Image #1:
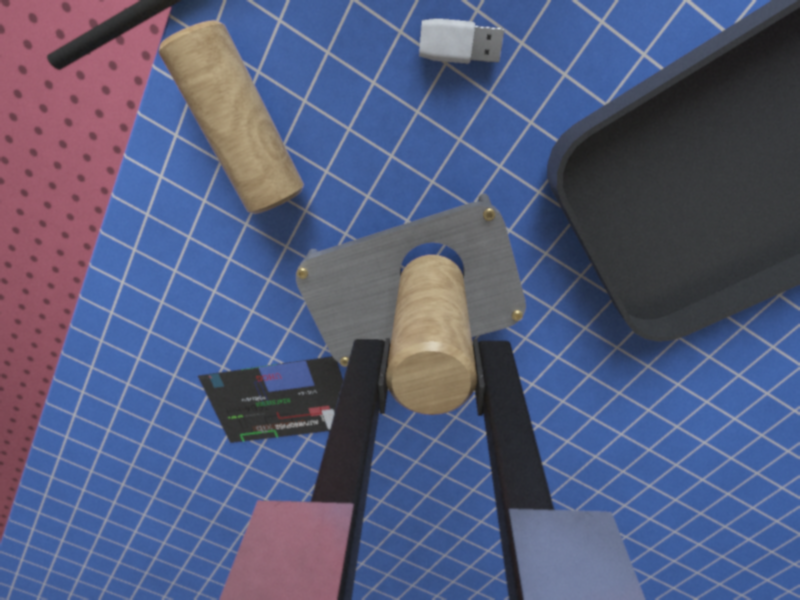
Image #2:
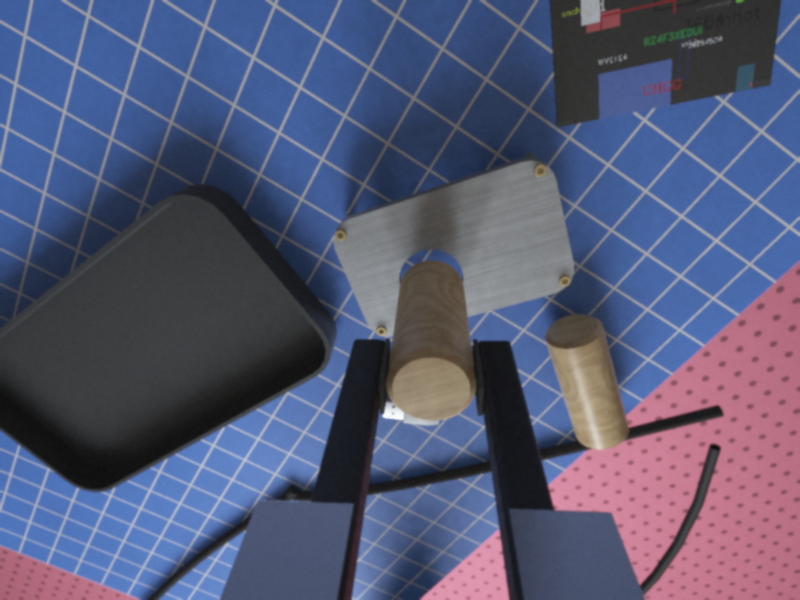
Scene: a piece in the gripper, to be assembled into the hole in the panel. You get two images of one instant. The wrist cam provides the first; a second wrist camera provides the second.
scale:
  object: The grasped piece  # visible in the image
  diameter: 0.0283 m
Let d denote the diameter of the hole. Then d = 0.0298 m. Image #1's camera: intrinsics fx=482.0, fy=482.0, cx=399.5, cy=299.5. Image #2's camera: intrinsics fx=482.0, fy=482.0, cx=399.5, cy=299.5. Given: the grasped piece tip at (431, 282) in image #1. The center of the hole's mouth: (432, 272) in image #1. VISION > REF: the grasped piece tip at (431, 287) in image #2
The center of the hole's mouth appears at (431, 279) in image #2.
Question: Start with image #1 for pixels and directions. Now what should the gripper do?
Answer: It's lined up and straight, so guide it straight in.
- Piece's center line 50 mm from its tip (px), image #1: (431, 344)
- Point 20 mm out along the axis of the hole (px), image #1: (432, 292)
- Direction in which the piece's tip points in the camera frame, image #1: [0.06, -0.46, 0.88]
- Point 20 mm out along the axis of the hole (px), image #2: (430, 299)
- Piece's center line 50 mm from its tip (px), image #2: (431, 349)
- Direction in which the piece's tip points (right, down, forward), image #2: [0.06, -0.46, 0.88]
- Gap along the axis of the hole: 9.9 mm
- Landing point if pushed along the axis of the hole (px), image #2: (431, 278)
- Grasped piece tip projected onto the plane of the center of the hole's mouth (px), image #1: (431, 273)
